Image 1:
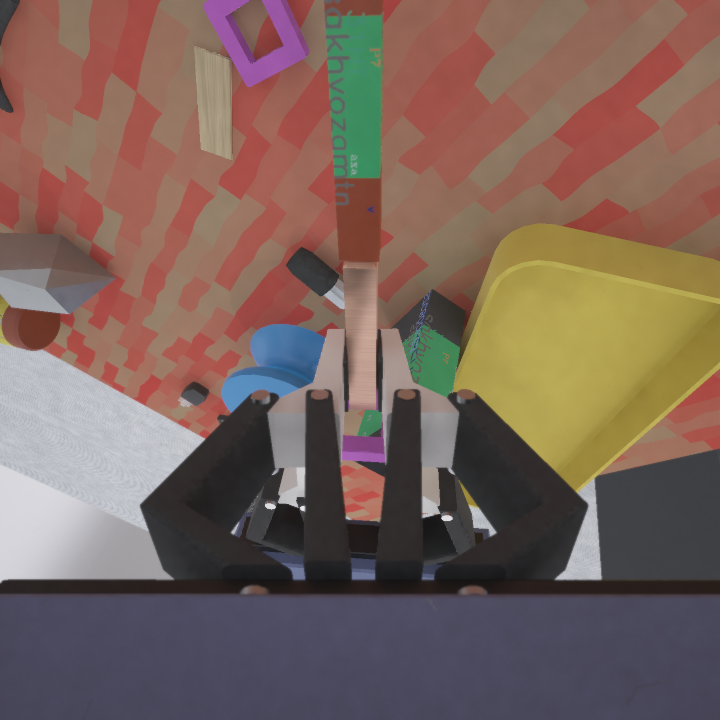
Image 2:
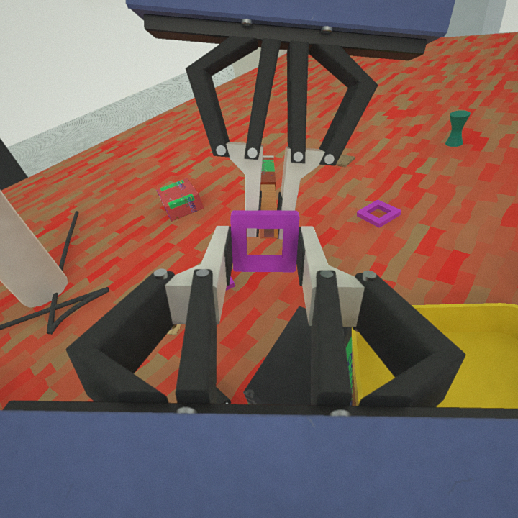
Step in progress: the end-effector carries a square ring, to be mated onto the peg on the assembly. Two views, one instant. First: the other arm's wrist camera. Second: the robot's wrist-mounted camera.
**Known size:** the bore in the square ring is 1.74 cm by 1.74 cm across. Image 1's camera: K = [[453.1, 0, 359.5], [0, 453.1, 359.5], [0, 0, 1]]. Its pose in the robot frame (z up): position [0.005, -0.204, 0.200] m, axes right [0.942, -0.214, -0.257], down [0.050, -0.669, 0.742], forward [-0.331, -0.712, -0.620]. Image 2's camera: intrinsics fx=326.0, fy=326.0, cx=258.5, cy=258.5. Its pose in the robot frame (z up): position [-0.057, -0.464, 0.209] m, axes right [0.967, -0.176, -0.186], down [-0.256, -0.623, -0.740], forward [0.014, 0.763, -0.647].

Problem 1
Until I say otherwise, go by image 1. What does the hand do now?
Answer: It's lined up and straight, so push it straight on.
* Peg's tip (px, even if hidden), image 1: [364, 404]
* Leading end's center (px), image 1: [358, 417]
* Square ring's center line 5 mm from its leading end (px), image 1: [358, 426]
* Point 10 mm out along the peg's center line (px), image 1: [364, 422]
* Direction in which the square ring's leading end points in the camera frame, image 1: [-0.01, -0.75, -0.66]
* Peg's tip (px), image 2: [269, 232]
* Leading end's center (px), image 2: [264, 239]
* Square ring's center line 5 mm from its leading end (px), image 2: [264, 244]
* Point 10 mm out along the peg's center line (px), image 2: [269, 242]
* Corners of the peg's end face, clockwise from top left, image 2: [264, 228], [274, 228], [274, 236], [264, 236]
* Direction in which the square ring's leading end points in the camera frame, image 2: [0.02, -0.54, 0.84]
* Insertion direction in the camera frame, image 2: [0.01, -0.54, 0.84]
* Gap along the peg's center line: 7.3 mm
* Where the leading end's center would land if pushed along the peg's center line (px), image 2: [264, 232]
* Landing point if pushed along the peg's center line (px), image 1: [357, 403]
